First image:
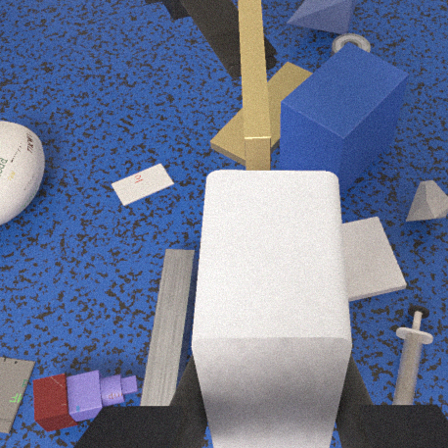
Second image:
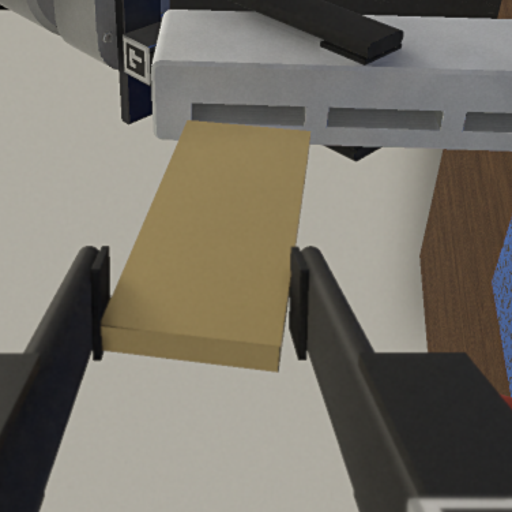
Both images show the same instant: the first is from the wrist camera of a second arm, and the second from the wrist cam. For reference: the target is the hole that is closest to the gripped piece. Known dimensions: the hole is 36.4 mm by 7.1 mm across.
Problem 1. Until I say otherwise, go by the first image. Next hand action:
Swing the gripped piece's rear end 4° to the right and 7° further from the camera, pivoting on its leading end. Move the gripped piece 7.3 mm to the right. Then guide it straight in.
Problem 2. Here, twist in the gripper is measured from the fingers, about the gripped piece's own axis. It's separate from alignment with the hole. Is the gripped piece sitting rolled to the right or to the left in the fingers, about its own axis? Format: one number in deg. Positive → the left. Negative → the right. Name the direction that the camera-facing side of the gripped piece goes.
0
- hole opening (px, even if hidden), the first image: (285,253)
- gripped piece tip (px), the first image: (258,180)
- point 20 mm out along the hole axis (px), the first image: (284,195)
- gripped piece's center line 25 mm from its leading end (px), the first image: (254,113)
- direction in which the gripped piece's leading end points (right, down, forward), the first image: [0.08, 0.87, -0.48]
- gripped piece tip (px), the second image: (248,135)
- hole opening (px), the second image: (248,114)
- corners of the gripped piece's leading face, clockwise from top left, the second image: (187,119), (310,130), (309,151), (187,140)
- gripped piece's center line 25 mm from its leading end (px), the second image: (236,178)
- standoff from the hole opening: 25.3 mm
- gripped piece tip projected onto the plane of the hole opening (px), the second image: (248,94)
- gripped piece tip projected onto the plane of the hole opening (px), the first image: (257,252)
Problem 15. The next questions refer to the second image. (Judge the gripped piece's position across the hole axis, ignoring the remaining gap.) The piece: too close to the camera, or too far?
Too close
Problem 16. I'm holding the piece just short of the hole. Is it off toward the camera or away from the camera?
It's off toward the camera.
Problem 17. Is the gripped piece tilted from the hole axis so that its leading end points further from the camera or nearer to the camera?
further
